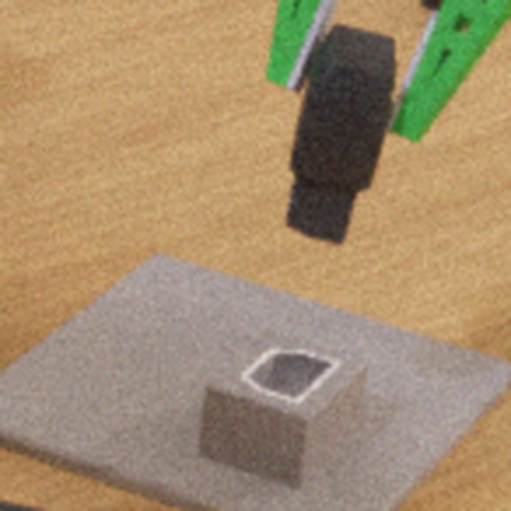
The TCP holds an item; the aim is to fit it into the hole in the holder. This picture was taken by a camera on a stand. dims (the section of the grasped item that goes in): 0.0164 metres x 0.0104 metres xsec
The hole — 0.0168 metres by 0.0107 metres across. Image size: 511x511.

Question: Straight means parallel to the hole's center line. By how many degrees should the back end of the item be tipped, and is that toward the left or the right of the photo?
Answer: 6.6°, toward the left.

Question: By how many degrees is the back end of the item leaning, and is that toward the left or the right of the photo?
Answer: 6.6°, toward the right.

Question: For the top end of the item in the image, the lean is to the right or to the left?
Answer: right

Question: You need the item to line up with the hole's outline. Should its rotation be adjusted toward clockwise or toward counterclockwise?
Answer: It should be adjusted toward clockwise.

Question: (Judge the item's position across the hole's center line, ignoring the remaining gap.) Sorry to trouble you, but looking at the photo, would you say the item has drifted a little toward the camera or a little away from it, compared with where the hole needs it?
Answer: away

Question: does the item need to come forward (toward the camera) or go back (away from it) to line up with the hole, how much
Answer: forward, 3 mm

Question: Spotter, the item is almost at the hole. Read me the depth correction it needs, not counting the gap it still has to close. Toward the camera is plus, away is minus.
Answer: +3 mm

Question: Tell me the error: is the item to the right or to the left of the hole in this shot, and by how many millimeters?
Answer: To the right, 1 millimeter
